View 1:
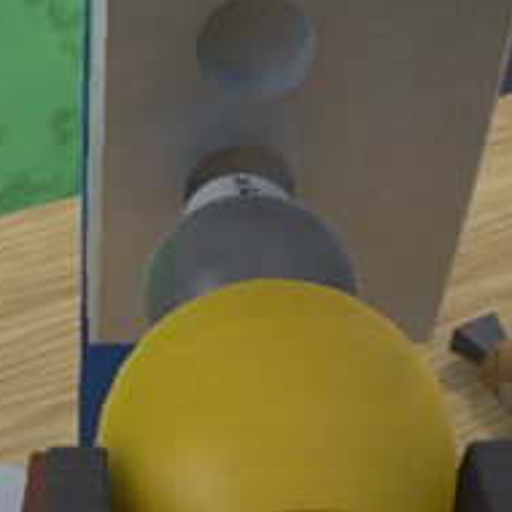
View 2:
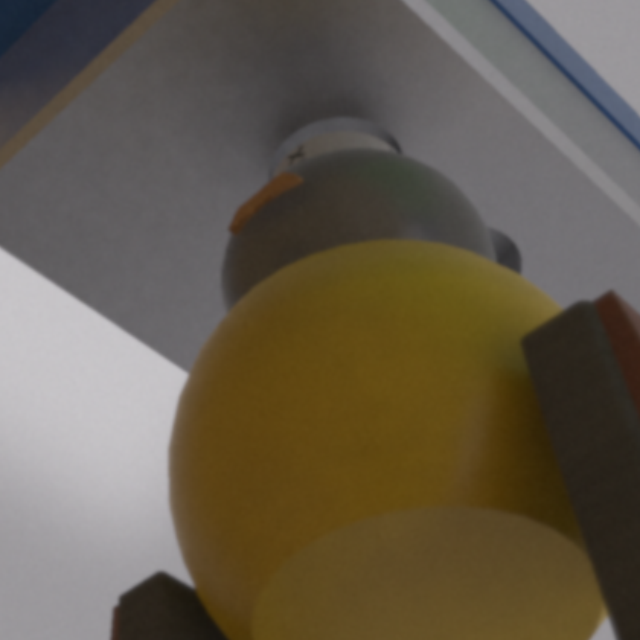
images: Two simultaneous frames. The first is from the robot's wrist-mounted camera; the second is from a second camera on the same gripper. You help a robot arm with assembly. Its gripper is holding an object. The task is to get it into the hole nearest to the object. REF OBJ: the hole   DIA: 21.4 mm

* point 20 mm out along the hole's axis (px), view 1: (254, 254)
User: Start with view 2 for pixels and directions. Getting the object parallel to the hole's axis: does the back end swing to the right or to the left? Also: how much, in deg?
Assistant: 0 degrees
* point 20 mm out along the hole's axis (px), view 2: (352, 256)
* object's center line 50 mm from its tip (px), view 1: (268, 418)
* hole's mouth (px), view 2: (336, 174)
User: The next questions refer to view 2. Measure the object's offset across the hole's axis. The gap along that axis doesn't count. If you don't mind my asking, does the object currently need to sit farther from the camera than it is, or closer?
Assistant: farther
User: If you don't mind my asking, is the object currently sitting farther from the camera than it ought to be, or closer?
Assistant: closer
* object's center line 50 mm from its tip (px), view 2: (384, 418)
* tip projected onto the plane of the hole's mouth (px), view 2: (333, 163)
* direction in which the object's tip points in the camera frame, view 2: [0.01, -0.64, 0.77]
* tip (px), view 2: (338, 187)
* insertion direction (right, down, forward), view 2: [0.00, -0.67, 0.74]
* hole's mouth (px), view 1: (239, 191)
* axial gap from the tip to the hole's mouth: 6.1 mm
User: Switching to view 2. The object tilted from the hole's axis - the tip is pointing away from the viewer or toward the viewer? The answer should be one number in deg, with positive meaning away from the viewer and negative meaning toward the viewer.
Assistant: 3
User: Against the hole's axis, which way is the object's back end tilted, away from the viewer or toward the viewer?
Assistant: toward
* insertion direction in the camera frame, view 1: [0.00, -0.67, 0.74]
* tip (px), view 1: (237, 217)
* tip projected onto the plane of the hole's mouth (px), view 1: (233, 199)
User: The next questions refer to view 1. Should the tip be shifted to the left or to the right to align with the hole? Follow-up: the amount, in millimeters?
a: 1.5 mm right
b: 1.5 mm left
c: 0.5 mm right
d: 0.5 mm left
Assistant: a
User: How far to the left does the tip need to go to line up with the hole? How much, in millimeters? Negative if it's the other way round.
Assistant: -1.5
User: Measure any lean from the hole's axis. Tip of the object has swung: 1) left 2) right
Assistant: 2
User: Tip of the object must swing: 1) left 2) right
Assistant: 1
